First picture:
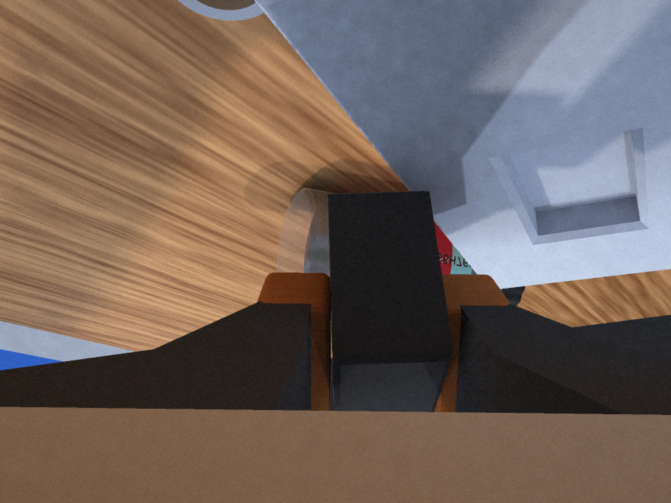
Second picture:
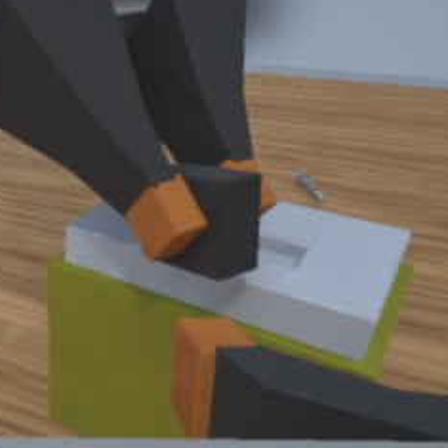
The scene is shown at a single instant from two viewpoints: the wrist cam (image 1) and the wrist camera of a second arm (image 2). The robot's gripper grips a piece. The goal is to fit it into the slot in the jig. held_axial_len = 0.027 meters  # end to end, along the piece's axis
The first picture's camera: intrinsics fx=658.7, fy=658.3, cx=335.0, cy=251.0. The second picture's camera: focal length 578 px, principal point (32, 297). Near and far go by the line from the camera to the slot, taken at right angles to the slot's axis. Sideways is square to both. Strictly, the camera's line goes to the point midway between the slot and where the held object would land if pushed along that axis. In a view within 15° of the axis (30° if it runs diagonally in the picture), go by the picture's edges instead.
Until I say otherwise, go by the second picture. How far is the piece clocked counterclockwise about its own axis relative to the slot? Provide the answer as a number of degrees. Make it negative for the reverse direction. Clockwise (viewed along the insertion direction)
-24.9
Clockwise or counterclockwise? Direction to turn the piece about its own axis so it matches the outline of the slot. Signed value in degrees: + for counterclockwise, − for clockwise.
+24.9
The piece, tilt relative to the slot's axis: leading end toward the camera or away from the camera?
toward
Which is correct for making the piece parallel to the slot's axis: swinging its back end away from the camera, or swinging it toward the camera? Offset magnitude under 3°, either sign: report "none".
toward
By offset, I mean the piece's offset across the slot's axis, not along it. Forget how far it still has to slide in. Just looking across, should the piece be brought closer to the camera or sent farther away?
farther away
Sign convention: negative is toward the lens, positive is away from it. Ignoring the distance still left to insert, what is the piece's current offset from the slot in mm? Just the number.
-28.9
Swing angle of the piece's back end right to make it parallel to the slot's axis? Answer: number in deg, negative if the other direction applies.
+8.8
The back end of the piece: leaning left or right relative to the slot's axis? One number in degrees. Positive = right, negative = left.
-8.8
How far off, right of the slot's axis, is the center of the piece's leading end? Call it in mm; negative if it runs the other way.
-13.5
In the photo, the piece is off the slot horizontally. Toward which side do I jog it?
The right side
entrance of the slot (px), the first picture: (577, 197)
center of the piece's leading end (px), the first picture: (373, 249)
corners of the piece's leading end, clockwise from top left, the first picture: (333, 193), (422, 190), (406, 294), (334, 296)
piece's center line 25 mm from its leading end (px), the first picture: (385, 395)
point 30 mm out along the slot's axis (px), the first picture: (603, 396)
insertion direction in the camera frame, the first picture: [0.01, -0.93, 0.36]
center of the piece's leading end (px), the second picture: (197, 264)
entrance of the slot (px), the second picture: (248, 241)
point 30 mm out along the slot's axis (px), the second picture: (267, 153)
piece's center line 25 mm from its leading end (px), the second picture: (198, 177)
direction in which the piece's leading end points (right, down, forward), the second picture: [0.10, 0.93, 0.36]
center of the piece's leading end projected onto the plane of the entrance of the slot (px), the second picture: (195, 280)
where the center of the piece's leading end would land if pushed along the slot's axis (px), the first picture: (373, 217)
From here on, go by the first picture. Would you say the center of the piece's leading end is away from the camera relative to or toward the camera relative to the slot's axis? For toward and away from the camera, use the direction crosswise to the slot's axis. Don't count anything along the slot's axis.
away
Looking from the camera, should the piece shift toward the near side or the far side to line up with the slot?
Near side
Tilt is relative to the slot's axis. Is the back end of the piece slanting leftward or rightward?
It slants rightward.
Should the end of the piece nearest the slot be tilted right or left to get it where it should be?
right
